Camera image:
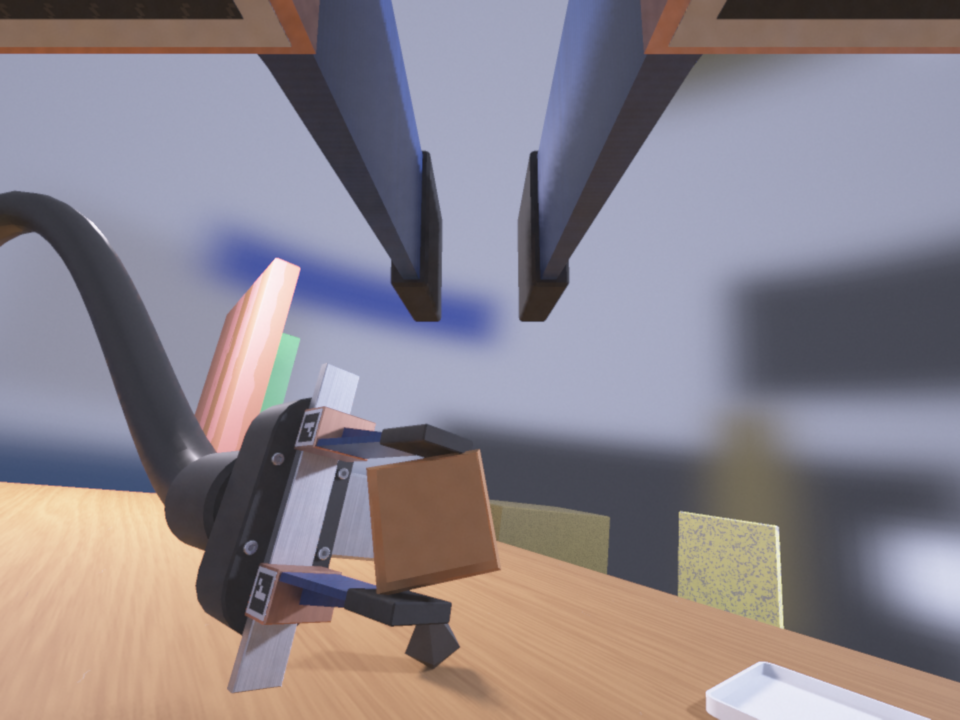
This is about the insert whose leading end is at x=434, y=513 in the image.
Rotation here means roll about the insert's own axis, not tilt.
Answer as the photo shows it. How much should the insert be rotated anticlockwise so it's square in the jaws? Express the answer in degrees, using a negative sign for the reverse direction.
-18
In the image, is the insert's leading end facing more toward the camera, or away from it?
toward
